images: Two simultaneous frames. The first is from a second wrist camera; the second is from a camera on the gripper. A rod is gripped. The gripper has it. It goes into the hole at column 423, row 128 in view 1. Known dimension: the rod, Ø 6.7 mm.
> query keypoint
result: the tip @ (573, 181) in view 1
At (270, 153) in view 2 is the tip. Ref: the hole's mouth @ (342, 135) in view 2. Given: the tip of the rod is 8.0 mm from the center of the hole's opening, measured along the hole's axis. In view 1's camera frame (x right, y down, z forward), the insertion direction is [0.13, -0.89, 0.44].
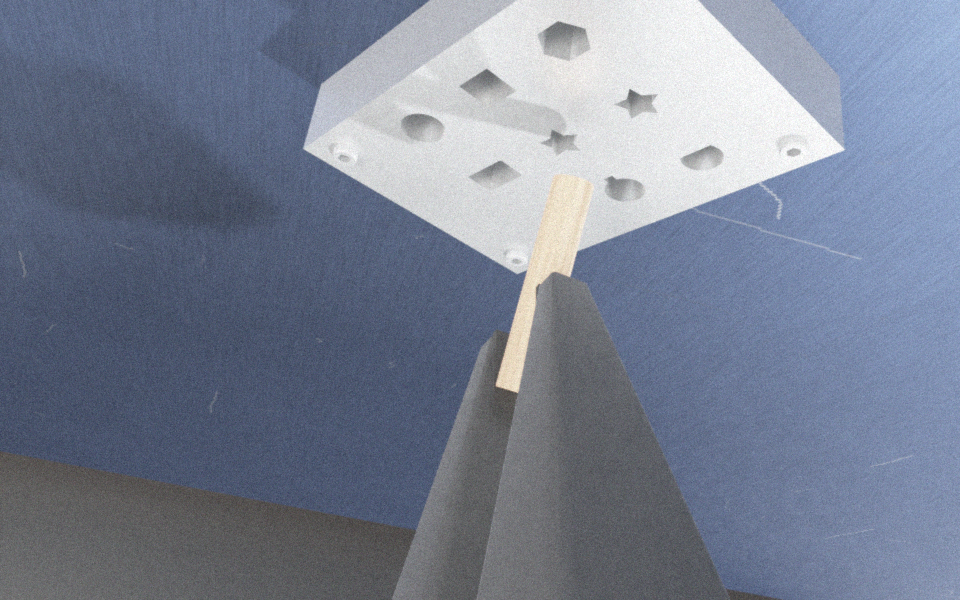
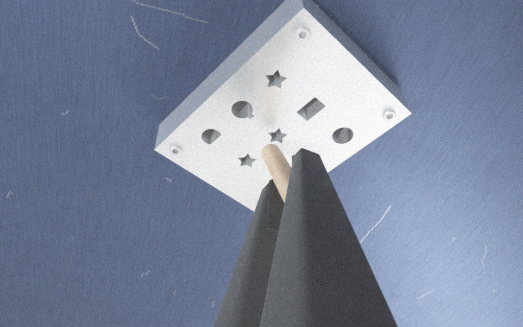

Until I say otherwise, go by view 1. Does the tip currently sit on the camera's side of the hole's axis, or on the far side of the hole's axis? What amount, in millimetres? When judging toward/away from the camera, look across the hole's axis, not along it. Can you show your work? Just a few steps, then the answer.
View 1: tip at (573, 181), hole at (423, 128)
View 2: tip at (270, 153), hole at (342, 135)
Let g be the gap along the axis, d the offset away from view 1's camera, and s the offset to the right in view 1
s ≈ 25.7 mm
In view 1 it looks 3.0 mm out along the axis: 0.8 g + 0.6 d - 0.07 s = 3.0
In view 2 it looks -0.4 mm out along the axis: 0.65 g - 0.7 d - 0.29 s = -0.4
Solving: g = 8.0 mm, d = -2.7 mm
Answer: Camera's side, 2.7 mm

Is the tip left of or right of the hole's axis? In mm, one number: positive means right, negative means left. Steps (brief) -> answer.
Tip at (573, 181), hole at (423, 128)
Gap along the axis ≈ 8.0 mm
Pushed straight in, it lands at (577, 141)
Its miss has a component of 155.0 px right
Scale that way ≈ 6.03 px/mm
Offset = 155.0 / 6.03 = 25.7 mm
Answer: 25.7

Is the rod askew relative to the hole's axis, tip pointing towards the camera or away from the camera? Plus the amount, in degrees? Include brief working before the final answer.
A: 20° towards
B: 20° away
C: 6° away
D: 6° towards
If it were straight, the rod would be seen about 55° from end-on
It's seen about 75° from end-on
Its tail end leans 75 - 55 = 20° away from the camera, so its tip points towards the camera
Answer: A
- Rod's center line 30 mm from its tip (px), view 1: (524, 362)
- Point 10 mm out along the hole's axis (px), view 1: (412, 177)
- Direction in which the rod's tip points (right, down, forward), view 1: [0.27, -0.96, 0.10]
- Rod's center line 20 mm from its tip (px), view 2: (283, 176)
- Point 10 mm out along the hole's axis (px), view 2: (347, 154)
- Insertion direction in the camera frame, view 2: [-0.03, -0.67, 0.74]
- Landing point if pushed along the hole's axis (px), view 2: (269, 138)
